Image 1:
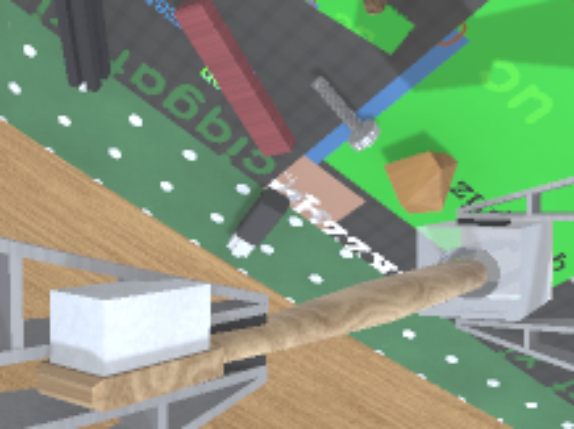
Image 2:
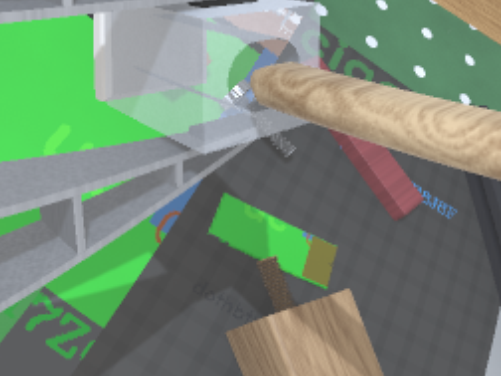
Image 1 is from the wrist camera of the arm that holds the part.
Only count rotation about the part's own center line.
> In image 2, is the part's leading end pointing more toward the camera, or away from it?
away
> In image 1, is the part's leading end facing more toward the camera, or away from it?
away
